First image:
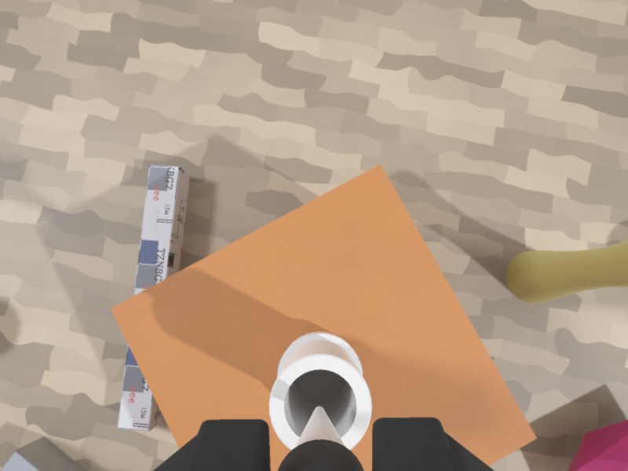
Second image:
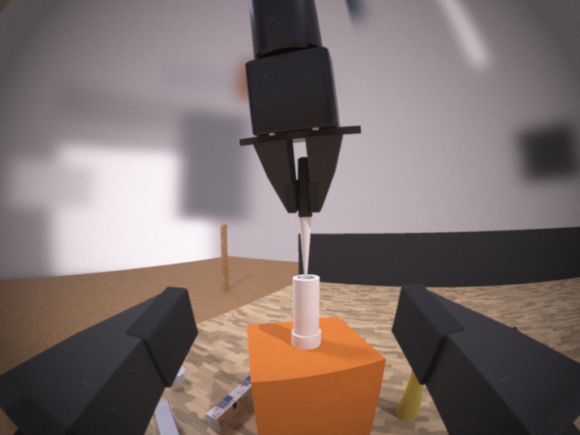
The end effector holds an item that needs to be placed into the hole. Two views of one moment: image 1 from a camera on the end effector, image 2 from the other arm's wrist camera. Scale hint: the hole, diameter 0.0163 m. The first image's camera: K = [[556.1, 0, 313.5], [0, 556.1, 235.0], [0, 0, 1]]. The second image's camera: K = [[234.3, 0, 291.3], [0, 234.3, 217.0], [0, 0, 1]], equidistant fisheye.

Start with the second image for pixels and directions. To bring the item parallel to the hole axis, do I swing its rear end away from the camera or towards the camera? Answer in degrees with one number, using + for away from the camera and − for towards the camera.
+0.1
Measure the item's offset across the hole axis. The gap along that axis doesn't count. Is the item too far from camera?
No
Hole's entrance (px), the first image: [320, 406]
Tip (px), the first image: [319, 411]
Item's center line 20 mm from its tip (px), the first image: [319, 431]
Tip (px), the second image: [305, 276]
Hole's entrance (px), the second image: [306, 277]
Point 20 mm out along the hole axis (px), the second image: [306, 254]
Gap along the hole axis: 1 mm
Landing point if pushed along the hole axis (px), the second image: [305, 277]
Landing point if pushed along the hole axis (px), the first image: [319, 410]
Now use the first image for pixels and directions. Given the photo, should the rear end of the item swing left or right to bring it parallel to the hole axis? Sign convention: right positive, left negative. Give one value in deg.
-0.2
